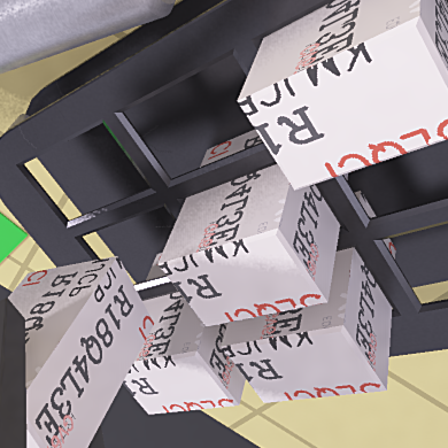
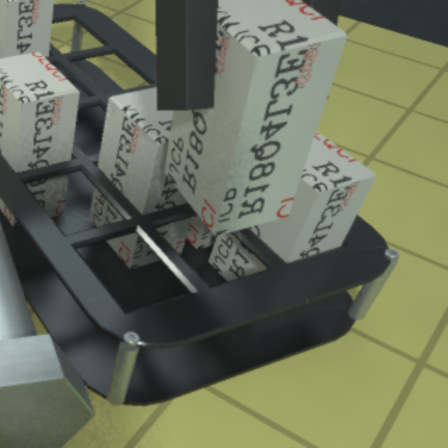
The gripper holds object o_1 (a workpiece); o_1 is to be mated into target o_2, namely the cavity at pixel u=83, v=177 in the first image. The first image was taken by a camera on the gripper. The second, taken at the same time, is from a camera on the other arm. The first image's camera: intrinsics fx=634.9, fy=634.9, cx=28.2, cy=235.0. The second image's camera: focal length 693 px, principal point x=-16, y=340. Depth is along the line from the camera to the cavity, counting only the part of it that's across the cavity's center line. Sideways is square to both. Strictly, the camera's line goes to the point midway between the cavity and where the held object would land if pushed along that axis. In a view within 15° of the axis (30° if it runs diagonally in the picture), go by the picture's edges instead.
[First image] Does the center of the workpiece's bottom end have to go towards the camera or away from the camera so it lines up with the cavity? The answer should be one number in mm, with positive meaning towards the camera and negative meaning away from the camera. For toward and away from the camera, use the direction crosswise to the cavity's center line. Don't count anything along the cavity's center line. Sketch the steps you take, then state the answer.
The first image: tip at x=90, y=295, cavity at x=83, y=177
The second image: tip at x=223, y=195, cavity at x=132, y=267
Let g be the gap along the axis, d the offset away from the first image's camera, and s the offset to the right in the first image
s ≈ 16.4 mm
In the first image it looks 23.7 mm out along the axis: 0.67 g + 0.74 d - 0.06 s = 23.7
In the second image it looks 23.1 mm out along the axis: 0.76 g - 0.22 d + 0.61 s = 23.1
Solving: g = 21.3 mm, d = 14.1 mm
=> 14.1
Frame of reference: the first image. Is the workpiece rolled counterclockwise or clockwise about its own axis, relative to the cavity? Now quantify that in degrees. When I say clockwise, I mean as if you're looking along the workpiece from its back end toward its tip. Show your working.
Across its tip, its midline runs from x=73, y=265 to x=106, y=324
Matched to the cavity, that would run from x=69, y=266 to x=109, y=323
So it's rolled about 7° clockwise
=> 7 deg clockwise
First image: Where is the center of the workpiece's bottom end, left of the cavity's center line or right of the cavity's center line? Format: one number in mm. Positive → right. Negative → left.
16.4
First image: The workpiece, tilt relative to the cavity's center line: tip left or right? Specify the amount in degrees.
5 deg right
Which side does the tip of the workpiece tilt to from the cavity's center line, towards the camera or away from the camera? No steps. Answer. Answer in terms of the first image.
Away
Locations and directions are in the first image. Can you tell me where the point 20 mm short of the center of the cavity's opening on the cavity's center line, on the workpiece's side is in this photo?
x=52, y=225
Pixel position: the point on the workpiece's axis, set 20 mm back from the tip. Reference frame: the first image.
x=54, y=348
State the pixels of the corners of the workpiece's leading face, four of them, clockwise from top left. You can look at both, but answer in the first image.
x=33, y=273, x=117, y=257, x=151, y=319, x=66, y=328
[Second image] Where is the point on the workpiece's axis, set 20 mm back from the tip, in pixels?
x=238, y=129
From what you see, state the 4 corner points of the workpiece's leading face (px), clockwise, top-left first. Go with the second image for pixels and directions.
x=168, y=175, x=229, y=159, x=282, y=217, x=215, y=235
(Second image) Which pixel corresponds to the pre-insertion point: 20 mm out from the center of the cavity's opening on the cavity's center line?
x=145, y=209
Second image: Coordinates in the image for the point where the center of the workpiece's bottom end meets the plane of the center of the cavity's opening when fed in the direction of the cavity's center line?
x=202, y=257
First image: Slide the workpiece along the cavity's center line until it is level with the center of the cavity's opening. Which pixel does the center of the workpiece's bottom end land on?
x=117, y=241
